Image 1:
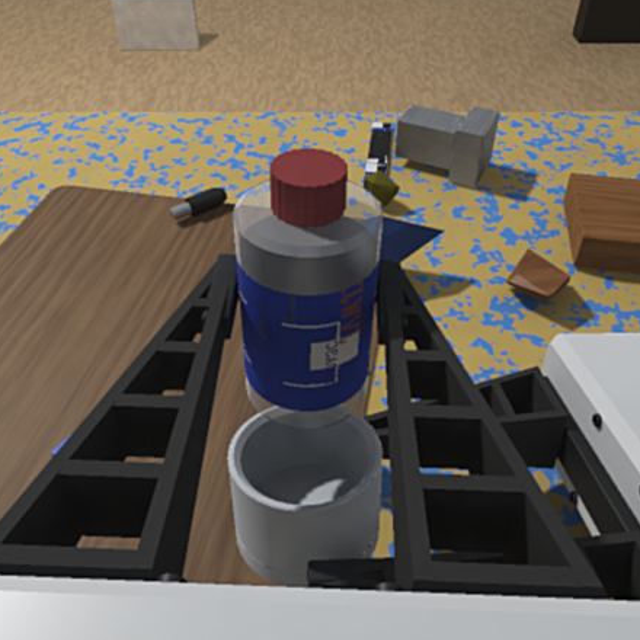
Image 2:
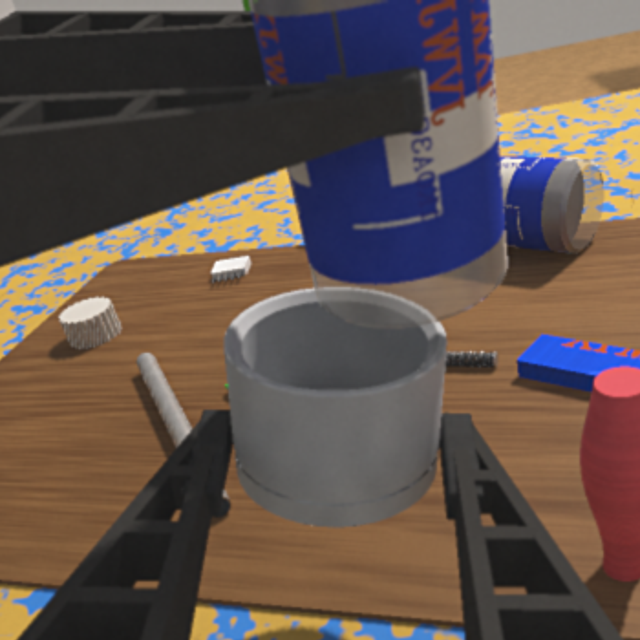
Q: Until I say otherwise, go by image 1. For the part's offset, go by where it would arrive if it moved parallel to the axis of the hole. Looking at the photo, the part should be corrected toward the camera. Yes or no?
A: Yes
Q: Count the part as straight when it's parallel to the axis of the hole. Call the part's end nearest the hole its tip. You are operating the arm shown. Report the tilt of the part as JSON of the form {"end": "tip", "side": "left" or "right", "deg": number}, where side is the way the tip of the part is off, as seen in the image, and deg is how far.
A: {"end": "tip", "side": "left", "deg": 2}
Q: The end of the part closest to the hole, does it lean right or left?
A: It leans left.
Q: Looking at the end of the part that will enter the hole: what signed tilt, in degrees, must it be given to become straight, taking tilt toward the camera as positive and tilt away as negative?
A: 10°
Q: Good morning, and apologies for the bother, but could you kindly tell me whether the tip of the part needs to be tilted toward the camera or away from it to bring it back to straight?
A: Toward
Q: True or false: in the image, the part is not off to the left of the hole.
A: True
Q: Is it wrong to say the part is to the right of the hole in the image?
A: No
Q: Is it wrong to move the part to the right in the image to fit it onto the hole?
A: Yes
